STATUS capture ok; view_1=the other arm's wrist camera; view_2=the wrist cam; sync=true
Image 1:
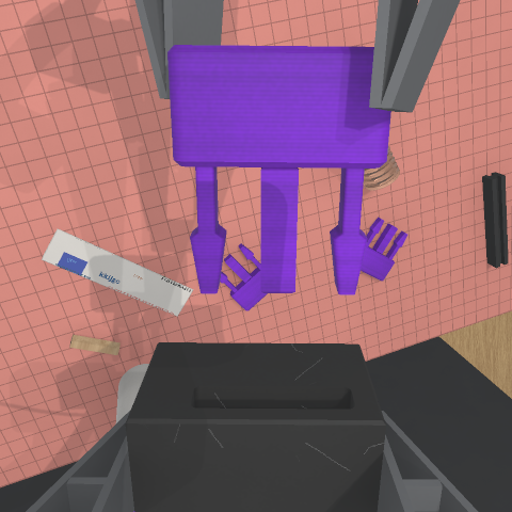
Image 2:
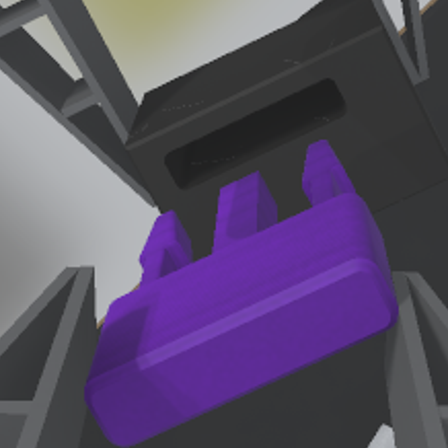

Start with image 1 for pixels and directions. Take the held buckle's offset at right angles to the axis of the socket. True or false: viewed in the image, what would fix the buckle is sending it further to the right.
False
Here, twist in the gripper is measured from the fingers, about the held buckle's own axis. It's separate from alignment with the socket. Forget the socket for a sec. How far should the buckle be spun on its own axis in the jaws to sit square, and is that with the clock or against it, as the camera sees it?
28 degrees with the clock
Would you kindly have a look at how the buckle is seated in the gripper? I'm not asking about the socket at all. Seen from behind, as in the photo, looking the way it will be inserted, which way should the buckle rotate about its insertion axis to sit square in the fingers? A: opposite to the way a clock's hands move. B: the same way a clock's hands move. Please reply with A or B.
B
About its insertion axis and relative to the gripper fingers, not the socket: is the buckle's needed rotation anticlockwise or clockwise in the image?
clockwise
